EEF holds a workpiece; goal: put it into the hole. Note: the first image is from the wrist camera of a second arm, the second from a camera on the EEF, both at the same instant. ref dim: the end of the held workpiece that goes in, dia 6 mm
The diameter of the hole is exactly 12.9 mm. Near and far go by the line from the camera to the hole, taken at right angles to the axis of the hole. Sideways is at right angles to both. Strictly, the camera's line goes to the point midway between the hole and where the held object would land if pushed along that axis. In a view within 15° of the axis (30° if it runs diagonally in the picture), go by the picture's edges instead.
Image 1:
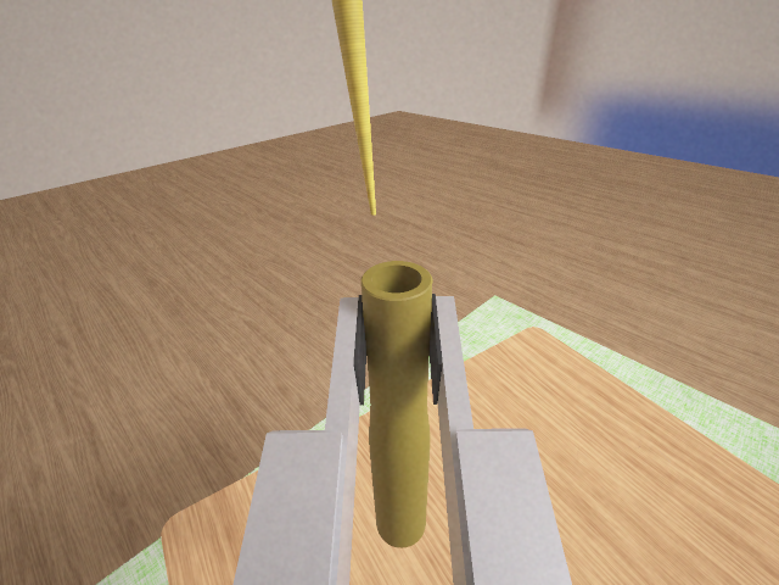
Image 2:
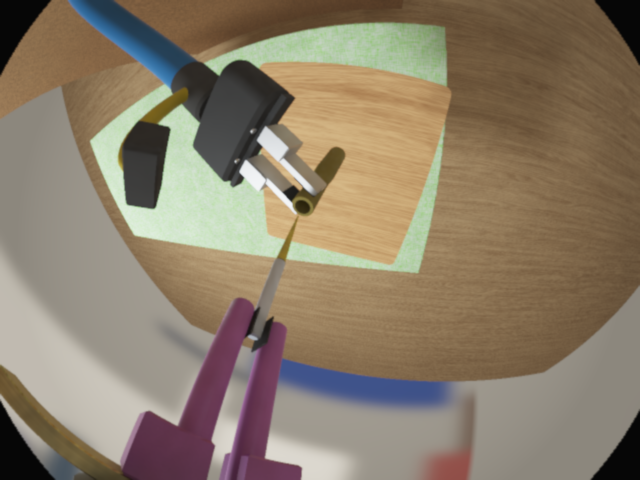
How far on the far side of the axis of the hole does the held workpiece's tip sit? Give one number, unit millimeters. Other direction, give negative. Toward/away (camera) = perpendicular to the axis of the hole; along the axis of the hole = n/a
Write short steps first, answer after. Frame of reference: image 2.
Image 2: tip at (298, 216), hole at (302, 207)
Image 1: tip at (373, 214), hole at (396, 278)
Let g be the gap along the axis, d the offset away from image 2's camera, and s the offset to the right in image 2
s ≈ 0.8 mm
In image 2 it looks 7.0 mm out along the axis: 0.62 g + 0.79 d = 7.0
In image 1 it looks -5.0 mm across the axis (right is positive): 0.99 d - 0.14 s = -5.0
Solving: g = 17.6 mm, d = -4.9 mm
Answer: -4.9

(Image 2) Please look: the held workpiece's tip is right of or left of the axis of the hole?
right

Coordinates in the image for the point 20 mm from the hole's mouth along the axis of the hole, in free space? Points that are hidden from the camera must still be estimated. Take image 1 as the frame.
(395, 204)

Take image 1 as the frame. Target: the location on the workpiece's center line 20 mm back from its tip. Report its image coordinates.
(361, 120)

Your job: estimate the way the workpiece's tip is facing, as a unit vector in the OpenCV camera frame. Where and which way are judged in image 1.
[0.10, 0.86, 0.49]

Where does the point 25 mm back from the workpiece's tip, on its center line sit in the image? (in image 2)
(288, 239)

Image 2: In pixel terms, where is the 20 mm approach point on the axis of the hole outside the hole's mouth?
(293, 221)

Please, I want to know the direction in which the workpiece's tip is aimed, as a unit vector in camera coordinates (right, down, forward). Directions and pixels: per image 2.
[0.14, -0.64, 0.75]

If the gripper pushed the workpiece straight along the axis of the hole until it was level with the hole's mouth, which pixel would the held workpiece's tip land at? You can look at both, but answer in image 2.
(306, 203)

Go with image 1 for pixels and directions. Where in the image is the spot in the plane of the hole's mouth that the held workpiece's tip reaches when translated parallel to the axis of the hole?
(376, 278)
